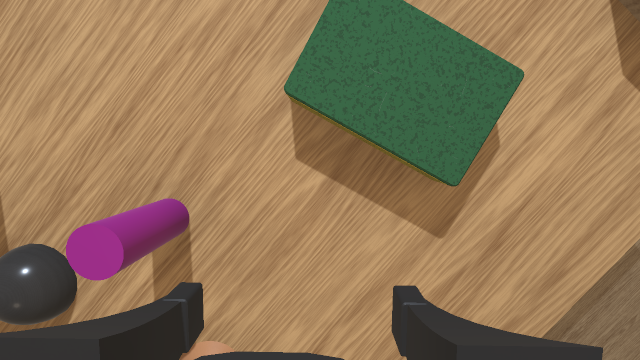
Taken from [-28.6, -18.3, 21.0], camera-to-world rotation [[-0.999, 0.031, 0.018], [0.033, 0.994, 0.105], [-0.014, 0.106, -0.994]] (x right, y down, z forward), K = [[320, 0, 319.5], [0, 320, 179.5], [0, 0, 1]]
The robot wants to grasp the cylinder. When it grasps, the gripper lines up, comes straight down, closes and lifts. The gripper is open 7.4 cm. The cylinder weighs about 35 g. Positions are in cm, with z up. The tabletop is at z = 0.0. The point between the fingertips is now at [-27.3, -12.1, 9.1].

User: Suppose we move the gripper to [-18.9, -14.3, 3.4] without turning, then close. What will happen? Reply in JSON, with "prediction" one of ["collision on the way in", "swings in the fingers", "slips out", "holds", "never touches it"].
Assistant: {"prediction": "holds"}

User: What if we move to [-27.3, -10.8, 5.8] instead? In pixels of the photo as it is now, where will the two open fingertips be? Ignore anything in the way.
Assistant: [230, 297] and [378, 300]

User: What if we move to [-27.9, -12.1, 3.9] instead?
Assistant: [248, 259] and [381, 261]

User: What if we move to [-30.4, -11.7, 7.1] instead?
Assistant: [287, 290] and [450, 292]

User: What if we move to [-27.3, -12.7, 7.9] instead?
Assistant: [212, 279] and [386, 281]

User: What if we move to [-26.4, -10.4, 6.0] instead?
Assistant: [210, 307] and [359, 309]
